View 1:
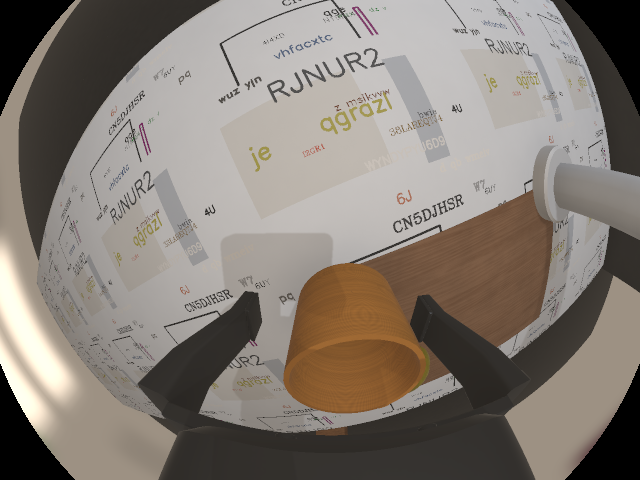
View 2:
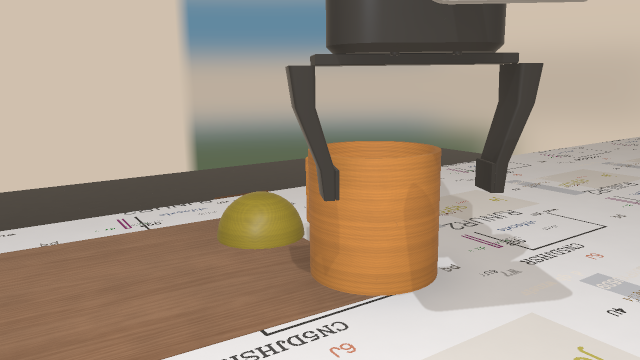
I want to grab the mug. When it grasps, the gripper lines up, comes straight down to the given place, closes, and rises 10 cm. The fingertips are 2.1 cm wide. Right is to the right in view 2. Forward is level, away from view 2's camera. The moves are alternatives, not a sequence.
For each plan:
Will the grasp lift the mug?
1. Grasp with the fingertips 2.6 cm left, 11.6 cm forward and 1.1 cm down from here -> No
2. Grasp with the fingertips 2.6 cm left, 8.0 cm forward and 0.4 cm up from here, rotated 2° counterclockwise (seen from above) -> Yes
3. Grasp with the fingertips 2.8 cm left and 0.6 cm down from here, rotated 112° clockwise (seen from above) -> Yes
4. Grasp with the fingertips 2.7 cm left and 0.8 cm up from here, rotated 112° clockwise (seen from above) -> Yes
